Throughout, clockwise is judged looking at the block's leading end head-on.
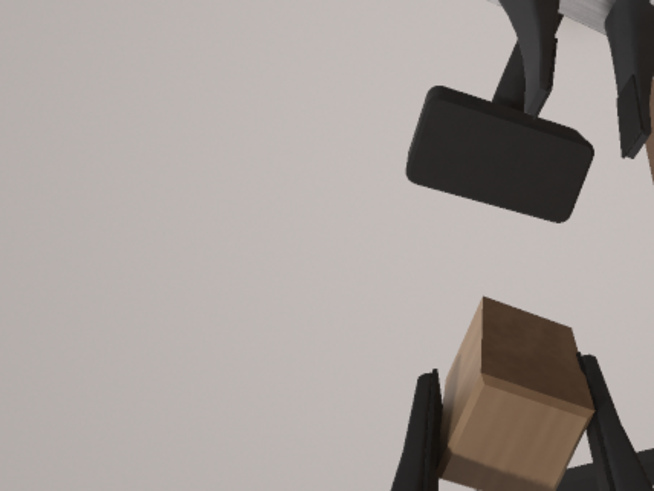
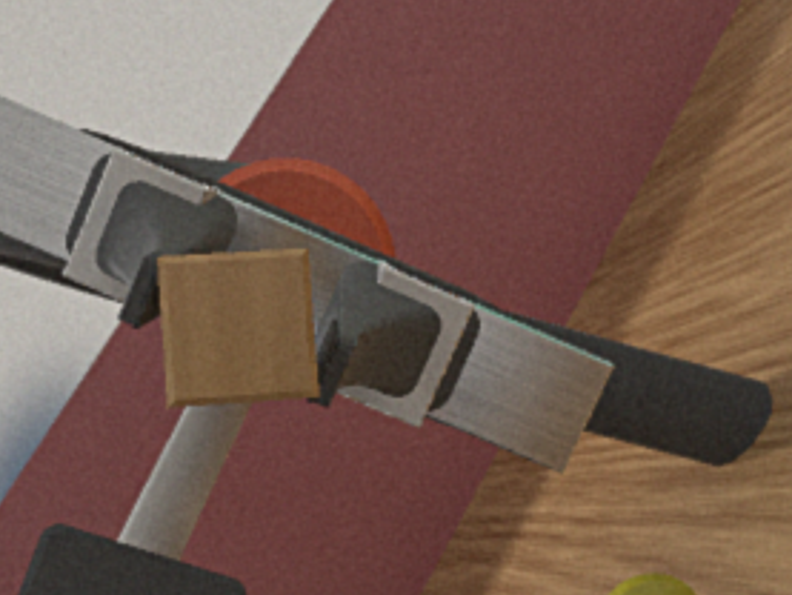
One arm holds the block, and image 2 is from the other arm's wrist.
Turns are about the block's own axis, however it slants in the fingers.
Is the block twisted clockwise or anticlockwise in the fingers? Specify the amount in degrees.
Anticlockwise, 27.2 degrees
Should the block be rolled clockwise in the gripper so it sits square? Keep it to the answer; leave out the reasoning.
Yes
